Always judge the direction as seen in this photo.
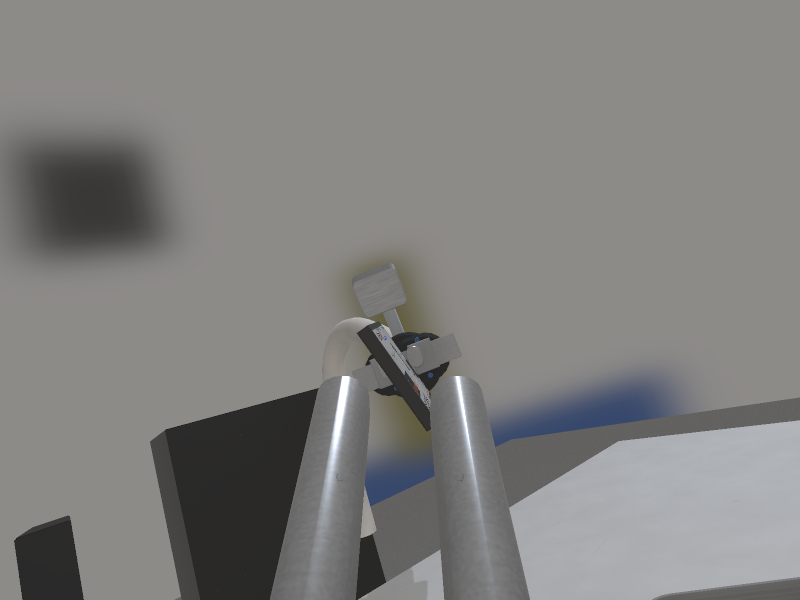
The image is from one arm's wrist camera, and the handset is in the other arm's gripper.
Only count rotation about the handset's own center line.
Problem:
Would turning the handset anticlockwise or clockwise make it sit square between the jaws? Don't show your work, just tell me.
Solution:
clockwise

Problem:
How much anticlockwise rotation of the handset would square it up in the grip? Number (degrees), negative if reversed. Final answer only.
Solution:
-15
